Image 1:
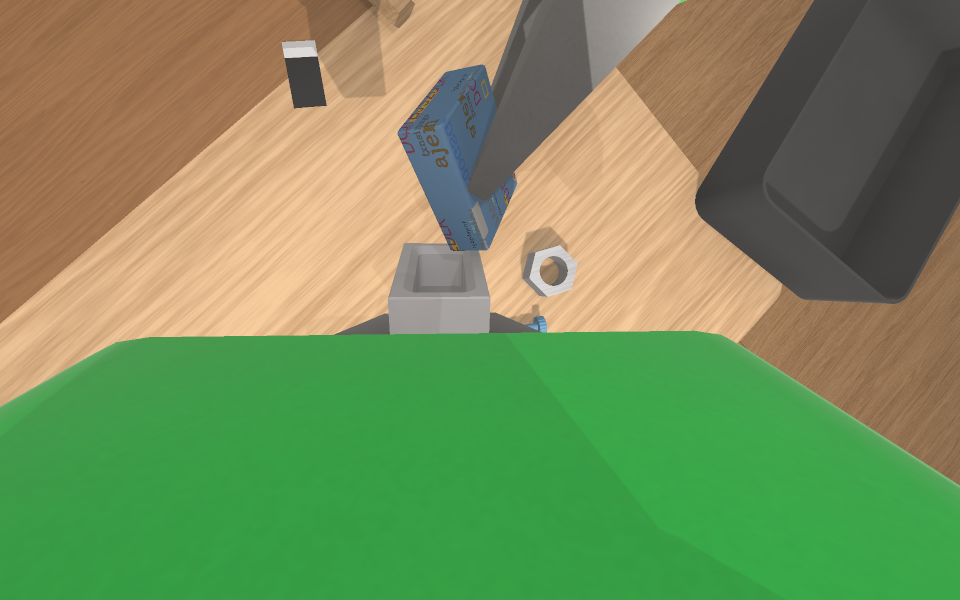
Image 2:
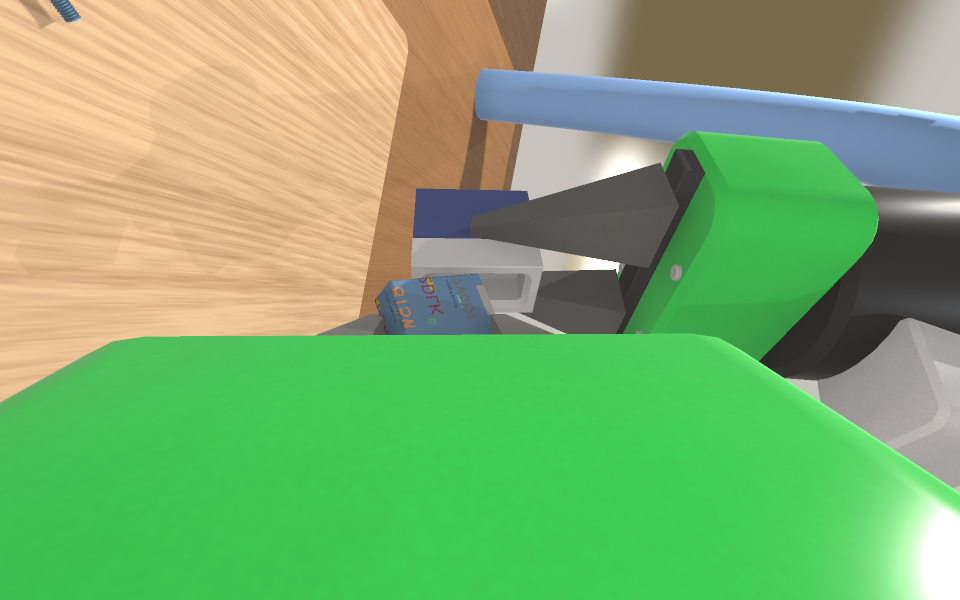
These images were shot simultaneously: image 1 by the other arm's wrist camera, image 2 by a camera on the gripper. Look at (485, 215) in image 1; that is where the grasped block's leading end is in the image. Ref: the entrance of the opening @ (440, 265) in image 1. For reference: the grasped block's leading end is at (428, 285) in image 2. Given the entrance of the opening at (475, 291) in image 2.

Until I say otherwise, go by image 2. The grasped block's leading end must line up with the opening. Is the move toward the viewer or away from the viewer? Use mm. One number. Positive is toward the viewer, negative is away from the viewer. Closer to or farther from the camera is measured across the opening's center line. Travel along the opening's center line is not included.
-14.0
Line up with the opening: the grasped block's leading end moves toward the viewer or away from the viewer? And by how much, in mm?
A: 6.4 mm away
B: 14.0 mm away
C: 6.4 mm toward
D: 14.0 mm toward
B
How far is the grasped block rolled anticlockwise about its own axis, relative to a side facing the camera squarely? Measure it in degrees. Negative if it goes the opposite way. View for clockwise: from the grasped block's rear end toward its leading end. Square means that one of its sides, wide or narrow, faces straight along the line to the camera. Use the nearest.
-35.5
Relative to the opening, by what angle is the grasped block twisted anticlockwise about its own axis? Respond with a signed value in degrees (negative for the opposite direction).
-26.1
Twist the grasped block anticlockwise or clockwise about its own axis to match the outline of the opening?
Anticlockwise
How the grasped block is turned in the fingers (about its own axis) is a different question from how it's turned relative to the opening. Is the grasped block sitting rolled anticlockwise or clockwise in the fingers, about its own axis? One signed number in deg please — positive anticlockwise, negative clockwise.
-29.8
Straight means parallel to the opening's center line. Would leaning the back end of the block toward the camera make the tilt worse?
No
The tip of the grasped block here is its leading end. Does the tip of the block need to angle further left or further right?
Further right
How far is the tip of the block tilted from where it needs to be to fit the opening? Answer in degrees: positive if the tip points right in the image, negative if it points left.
-18.7°
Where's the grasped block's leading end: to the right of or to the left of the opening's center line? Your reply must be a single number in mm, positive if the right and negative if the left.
-14.9
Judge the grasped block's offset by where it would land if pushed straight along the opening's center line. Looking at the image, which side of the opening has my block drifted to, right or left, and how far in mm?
Left, 14.9 mm
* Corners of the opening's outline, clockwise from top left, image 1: (418, 247), (462, 247), (468, 289), (411, 289)
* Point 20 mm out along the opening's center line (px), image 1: (439, 191)
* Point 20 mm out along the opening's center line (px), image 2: (479, 339)
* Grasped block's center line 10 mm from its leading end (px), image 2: (439, 316)
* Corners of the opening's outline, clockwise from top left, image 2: (426, 277), (526, 277), (521, 304), (427, 304)
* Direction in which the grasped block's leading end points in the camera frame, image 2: [-0.36, -0.89, 0.29]
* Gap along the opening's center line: 10.2 mm
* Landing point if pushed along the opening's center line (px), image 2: (429, 262)
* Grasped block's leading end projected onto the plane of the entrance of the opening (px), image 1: (484, 248)
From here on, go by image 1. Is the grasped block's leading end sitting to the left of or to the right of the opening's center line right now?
Right
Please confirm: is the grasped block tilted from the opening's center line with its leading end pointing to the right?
Yes
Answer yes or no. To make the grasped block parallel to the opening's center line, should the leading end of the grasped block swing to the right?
No
